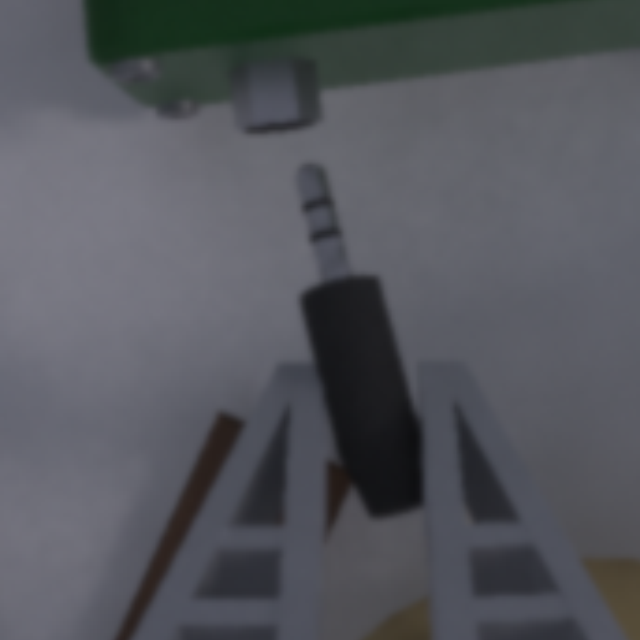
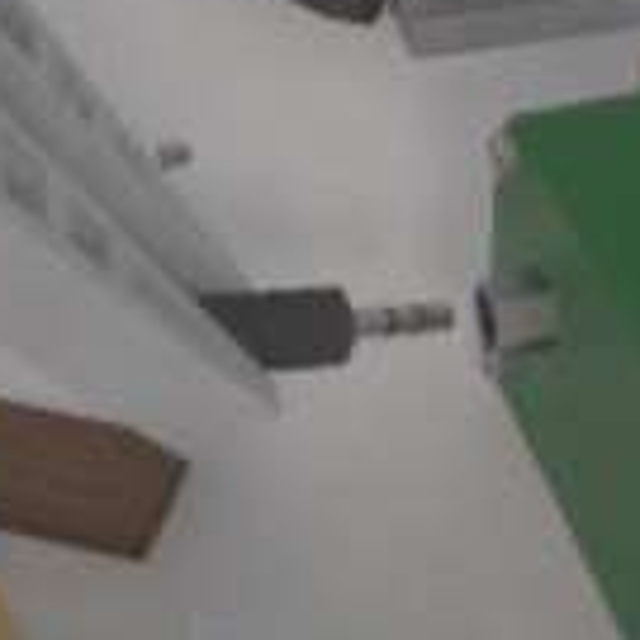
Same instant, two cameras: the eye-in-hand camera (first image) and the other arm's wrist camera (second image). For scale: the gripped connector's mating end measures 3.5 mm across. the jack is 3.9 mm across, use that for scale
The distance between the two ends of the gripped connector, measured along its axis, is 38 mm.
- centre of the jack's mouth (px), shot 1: (279, 127)
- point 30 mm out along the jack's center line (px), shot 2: (228, 371)

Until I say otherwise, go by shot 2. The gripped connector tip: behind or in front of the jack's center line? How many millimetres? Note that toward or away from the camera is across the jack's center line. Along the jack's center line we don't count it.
5.0 mm in front
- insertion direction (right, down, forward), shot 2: [0.98, -0.17, 0.15]

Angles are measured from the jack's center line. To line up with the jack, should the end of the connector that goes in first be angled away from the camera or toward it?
toward

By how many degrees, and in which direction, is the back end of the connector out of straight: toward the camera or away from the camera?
15°, toward the camera
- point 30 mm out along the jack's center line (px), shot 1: (314, 395)
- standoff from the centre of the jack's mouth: 5.4 mm
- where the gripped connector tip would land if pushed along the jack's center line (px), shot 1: (302, 119)
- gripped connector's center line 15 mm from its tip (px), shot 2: (328, 326)
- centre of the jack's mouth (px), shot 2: (486, 319)
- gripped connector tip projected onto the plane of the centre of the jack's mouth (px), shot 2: (496, 306)
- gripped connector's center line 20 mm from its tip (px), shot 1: (353, 343)
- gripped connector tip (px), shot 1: (308, 168)
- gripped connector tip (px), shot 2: (450, 315)

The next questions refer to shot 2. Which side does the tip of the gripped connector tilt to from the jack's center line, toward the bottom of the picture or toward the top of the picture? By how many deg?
6 degrees down

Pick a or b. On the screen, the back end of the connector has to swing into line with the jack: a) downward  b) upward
a

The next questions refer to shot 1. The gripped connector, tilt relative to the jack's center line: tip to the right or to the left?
left

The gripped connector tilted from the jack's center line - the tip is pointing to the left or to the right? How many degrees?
6 degrees left
